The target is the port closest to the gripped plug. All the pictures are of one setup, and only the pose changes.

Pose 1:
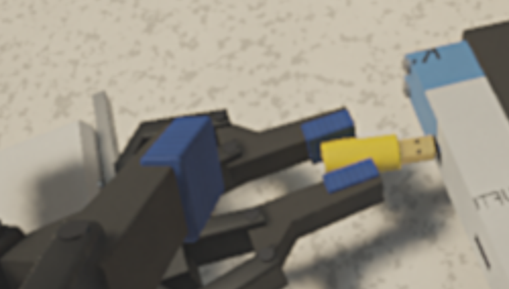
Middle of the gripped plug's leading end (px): [433, 146]
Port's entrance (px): [437, 148]

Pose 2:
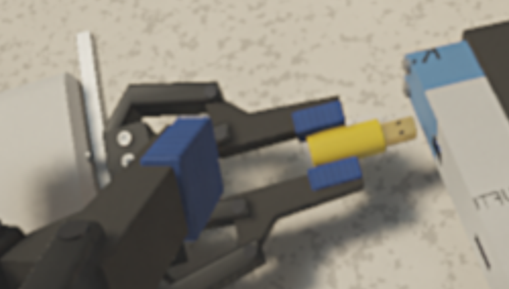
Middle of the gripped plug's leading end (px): [414, 126]
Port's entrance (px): [437, 148]

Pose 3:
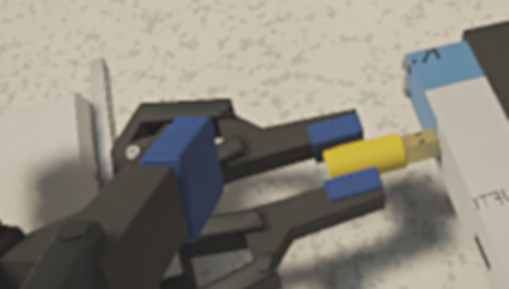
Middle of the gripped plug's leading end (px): [436, 140]
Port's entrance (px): [437, 148]

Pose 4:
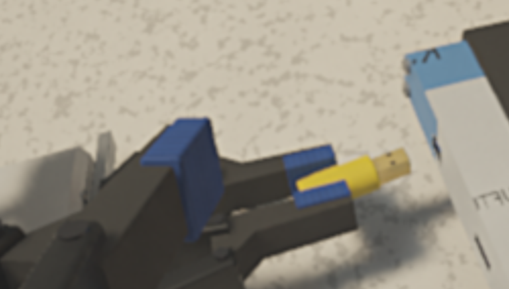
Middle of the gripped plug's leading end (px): [407, 158]
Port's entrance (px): [437, 148]

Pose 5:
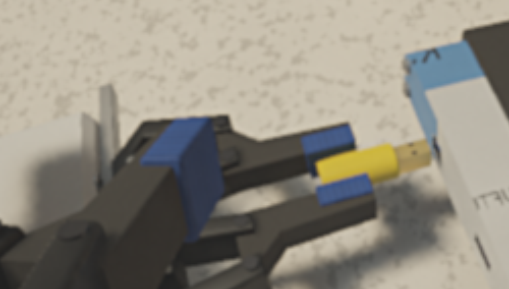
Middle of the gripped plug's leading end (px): [428, 150]
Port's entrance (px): [437, 148]

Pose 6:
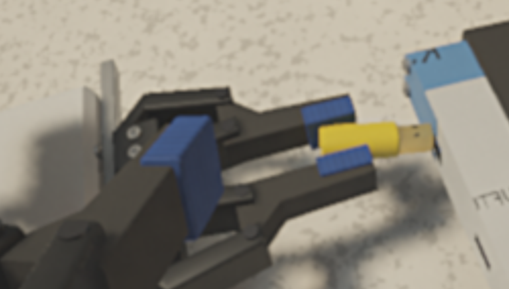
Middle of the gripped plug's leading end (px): [431, 135]
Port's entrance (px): [437, 148]

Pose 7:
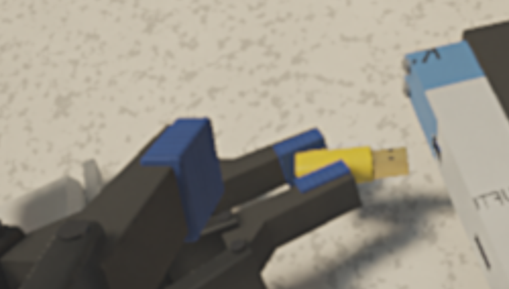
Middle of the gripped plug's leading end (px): [407, 159]
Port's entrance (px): [437, 148]

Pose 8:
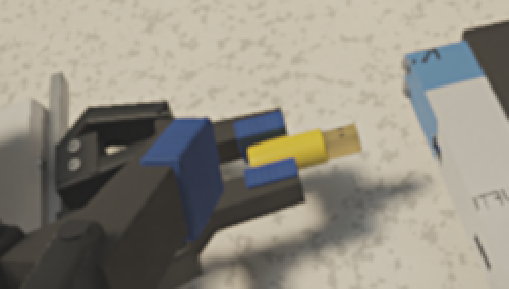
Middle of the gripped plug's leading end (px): [358, 135]
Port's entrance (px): [437, 148]
